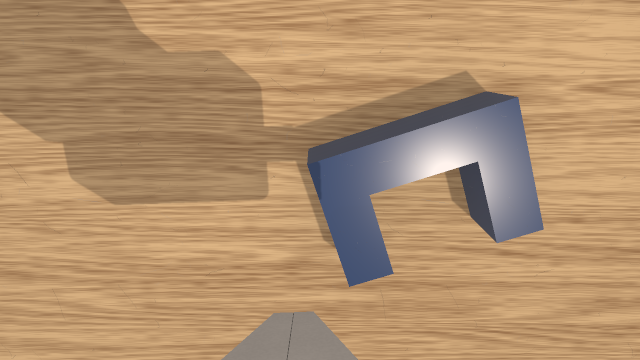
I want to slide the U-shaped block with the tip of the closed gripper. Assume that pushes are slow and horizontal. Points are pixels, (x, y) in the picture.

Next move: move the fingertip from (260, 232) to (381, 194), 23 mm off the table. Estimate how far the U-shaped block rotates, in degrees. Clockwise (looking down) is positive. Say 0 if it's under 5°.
0
